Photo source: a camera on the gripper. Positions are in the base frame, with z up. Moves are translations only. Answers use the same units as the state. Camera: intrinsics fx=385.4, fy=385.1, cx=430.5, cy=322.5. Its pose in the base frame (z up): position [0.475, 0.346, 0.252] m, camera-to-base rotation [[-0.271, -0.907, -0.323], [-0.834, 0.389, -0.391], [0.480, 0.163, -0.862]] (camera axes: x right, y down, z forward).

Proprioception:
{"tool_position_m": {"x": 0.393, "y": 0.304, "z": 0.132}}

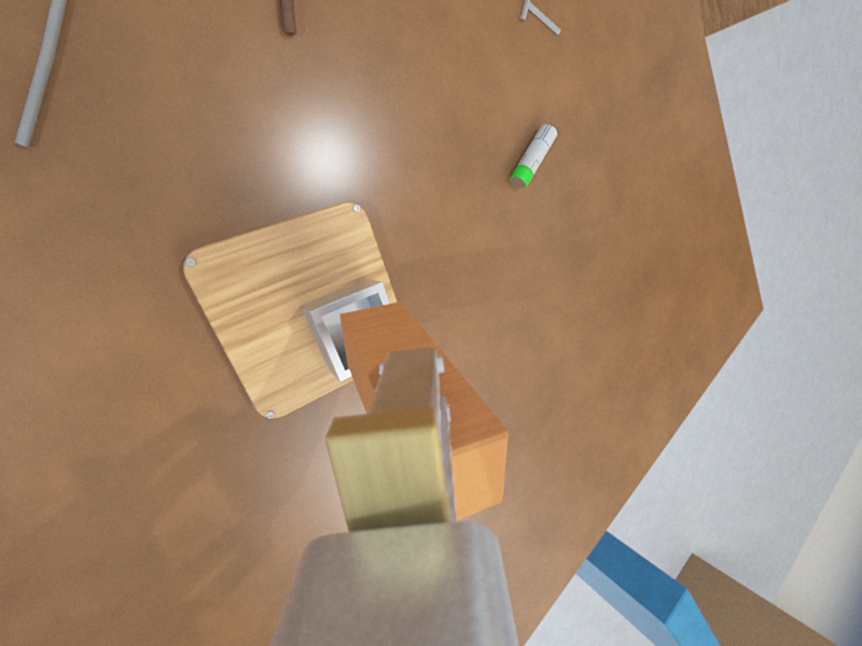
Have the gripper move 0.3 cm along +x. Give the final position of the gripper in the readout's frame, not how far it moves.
{"x": 0.396, "y": 0.304, "z": 0.132}

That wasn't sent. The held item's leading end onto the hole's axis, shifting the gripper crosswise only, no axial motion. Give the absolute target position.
{"x": 0.390, "y": 0.305, "z": 0.132}
